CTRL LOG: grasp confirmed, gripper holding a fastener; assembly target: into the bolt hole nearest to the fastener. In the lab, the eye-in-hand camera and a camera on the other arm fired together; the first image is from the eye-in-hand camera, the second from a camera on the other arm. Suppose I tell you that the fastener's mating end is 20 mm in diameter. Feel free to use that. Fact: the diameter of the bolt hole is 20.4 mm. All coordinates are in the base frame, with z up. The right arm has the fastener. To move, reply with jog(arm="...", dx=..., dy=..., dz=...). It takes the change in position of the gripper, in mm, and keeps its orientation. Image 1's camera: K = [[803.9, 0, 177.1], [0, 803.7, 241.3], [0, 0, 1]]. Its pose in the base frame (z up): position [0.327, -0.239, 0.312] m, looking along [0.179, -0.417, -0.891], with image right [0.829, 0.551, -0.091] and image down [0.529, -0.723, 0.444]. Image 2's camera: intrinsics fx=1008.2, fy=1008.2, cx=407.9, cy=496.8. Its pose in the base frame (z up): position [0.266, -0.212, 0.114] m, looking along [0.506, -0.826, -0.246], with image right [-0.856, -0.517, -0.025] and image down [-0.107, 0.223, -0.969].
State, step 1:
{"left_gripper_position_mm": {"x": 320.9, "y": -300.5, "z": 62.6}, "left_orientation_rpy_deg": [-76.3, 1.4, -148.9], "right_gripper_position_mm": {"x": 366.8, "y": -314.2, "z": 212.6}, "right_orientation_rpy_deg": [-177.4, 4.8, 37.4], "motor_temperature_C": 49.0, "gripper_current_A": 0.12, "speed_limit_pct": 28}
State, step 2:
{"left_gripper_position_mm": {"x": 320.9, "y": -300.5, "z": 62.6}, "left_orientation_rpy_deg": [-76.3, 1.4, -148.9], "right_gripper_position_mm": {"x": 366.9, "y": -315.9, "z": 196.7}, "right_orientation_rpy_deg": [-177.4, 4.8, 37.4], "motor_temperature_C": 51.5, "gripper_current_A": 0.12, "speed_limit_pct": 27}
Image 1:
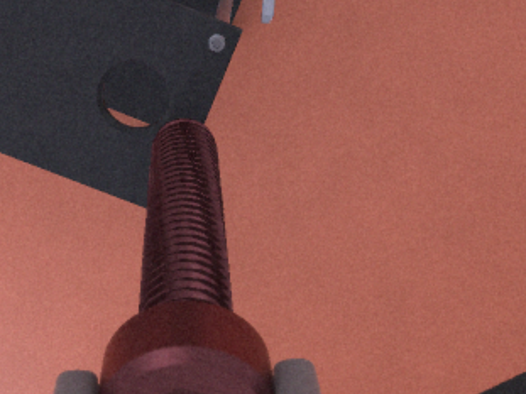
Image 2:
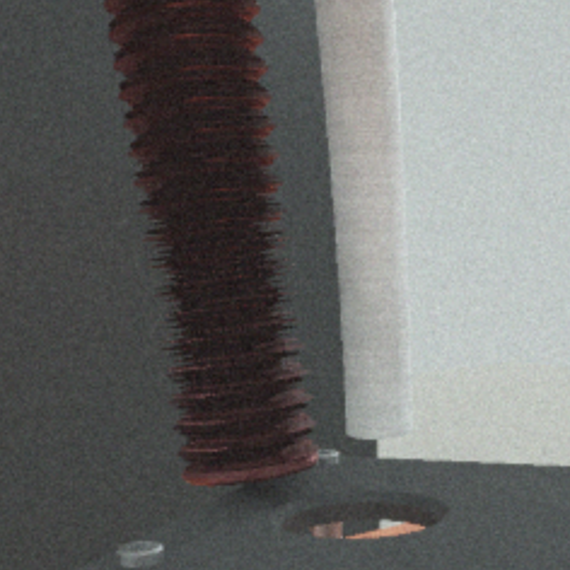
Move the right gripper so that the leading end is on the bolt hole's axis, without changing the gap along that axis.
jog(arm="right", dx=-20.4, dy=3.4, dz=0.0)
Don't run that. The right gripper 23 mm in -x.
jog(arm="right", dx=-23.0, dy=0.0, dz=0.0)
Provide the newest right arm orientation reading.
[-177.4, 4.8, 37.4]
